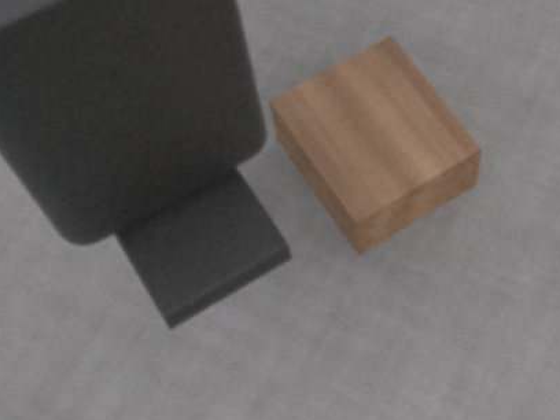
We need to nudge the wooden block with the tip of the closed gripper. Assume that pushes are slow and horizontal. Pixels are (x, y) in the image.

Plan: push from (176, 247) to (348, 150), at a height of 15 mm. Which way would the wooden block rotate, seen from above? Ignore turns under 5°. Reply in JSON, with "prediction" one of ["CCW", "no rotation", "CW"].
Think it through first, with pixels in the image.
In the image, it goes mostly right.
The center of mass is at (375, 144). Projected to the push's height, it's at (374, 135).
The push's line passes through the center of mass.
Pushing right, through the center of mass, slides it with almost no turn.
Answer: {"prediction": "no rotation"}
